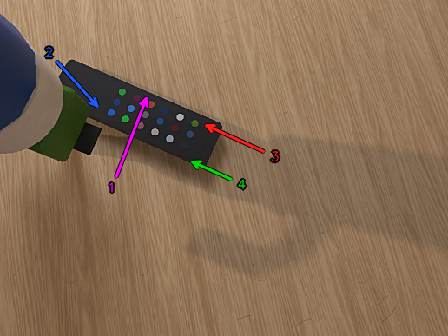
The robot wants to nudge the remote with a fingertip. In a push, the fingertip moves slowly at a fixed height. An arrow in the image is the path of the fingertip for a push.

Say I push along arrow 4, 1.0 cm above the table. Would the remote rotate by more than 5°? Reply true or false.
false
